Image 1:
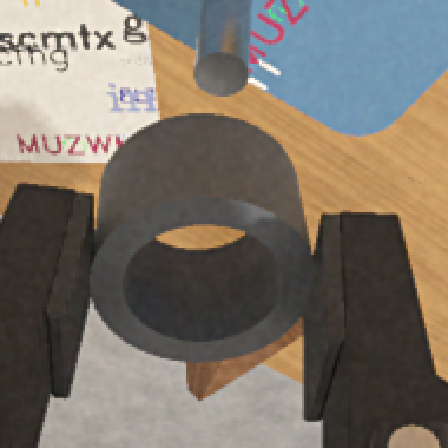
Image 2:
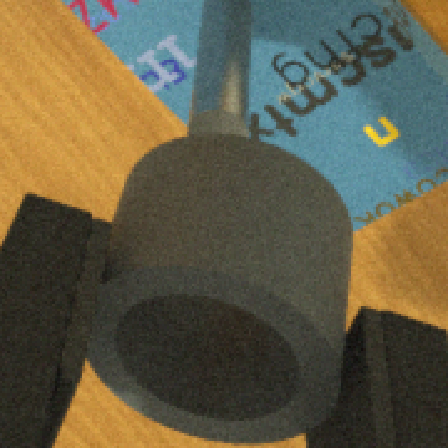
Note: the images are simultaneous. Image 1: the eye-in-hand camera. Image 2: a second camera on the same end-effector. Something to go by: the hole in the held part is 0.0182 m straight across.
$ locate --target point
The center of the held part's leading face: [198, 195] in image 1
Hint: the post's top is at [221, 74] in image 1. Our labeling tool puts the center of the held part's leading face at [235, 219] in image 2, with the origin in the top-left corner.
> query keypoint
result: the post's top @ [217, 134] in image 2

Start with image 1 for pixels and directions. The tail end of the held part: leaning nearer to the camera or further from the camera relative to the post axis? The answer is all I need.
nearer
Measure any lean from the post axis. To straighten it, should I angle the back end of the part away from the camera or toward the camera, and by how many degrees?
Away from the camera, 7.9 degrees
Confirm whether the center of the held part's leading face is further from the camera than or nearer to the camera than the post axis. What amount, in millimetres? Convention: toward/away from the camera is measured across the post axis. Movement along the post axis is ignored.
further, 4.8 mm
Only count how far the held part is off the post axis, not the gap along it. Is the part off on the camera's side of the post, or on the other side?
the other side
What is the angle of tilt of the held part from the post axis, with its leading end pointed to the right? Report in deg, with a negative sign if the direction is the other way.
-5.1
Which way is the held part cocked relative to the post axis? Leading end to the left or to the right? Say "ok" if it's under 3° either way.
left
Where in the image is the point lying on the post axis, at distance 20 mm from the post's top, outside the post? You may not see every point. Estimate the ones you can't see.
[213, 168]
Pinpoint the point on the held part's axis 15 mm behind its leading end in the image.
[202, 270]
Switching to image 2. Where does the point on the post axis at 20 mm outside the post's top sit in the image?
[209, 244]
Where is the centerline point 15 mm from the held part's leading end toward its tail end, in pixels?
[210, 334]
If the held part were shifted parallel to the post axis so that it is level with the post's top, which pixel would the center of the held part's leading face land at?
[240, 109]
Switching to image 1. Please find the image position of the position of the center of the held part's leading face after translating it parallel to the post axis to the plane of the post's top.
[208, 99]
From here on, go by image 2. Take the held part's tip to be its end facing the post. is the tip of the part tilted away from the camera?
no
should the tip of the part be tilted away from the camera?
yes
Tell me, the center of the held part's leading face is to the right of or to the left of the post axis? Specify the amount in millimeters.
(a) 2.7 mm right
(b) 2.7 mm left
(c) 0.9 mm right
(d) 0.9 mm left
a
